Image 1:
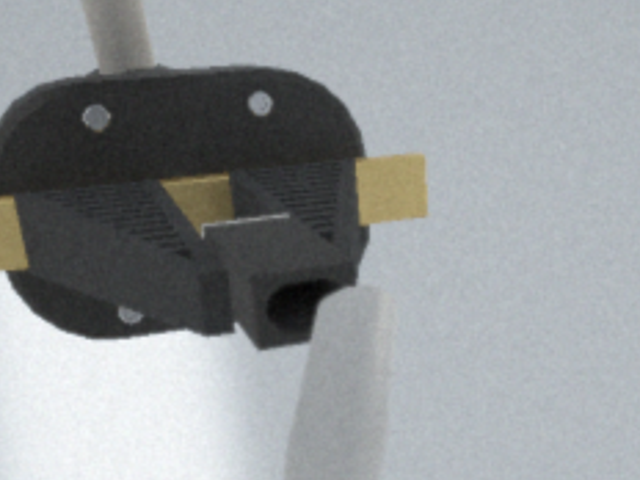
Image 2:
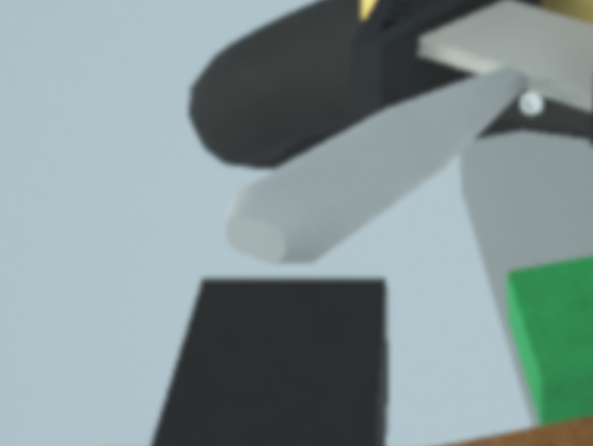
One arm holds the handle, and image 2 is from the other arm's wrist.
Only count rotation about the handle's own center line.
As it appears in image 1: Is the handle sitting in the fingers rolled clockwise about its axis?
No
